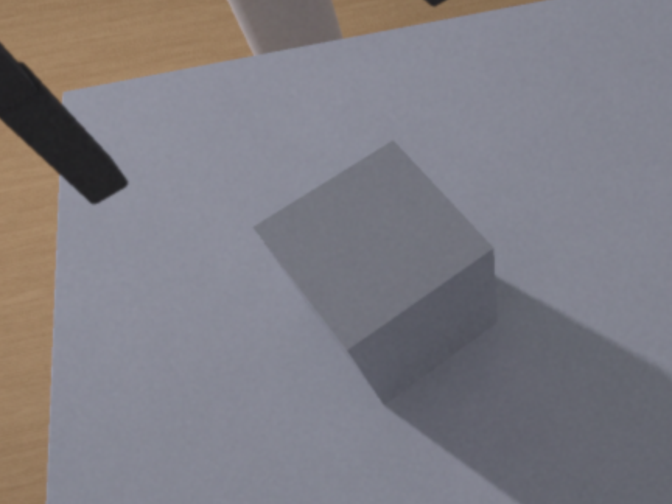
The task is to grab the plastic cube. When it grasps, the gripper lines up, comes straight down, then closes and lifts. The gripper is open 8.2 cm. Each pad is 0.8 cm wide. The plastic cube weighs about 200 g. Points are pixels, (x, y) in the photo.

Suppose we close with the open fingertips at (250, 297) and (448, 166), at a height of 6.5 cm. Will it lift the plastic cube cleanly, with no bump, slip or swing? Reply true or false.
false
